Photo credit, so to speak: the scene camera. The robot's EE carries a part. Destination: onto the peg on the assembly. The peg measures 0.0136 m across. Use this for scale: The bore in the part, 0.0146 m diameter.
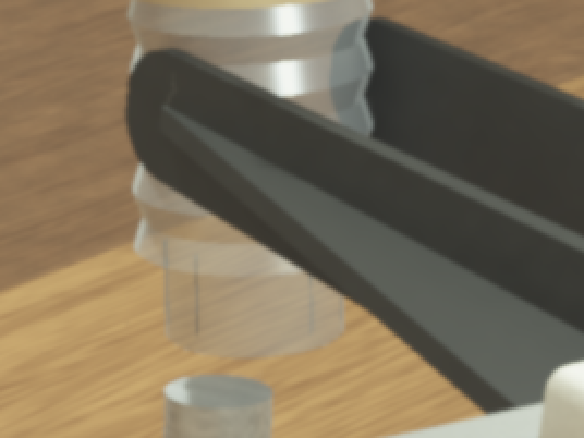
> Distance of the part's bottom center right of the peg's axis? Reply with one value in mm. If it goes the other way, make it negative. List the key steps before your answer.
Bottom at [254, 331], peg at [218, 391]
Gap along the axis ≈ 6.5 mm
Pushed straight on, it lands at [252, 380]
Its miss has a component of 33.7 px right
Scale that way ≈ 7.96 px/mm
Offset = 33.7 / 7.96 = 4.2 mm
Answer: +4.2

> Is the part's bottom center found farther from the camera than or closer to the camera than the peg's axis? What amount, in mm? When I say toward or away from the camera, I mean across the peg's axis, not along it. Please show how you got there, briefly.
Bottom at [254, 331], peg at [218, 391]
Gap along the axis ≈ 6.5 mm
Pushed straight on, it lands at [252, 380]
Its miss has a component of 12.0 px farther from the camera
Scale that way ≈ 2.48 px/mm
Offset = 12.0 / 2.48 = 4.8 mm
Answer: farther, 4.8 mm

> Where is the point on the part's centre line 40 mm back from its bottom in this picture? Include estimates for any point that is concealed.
[249, 20]

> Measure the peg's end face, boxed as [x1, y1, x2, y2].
[164, 374, 272, 408]

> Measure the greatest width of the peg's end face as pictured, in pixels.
108 px

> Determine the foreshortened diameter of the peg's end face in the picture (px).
34 px

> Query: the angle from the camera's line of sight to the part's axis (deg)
72°

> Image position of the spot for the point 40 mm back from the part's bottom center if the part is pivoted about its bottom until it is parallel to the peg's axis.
[264, 19]

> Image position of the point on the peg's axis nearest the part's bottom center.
[220, 342]
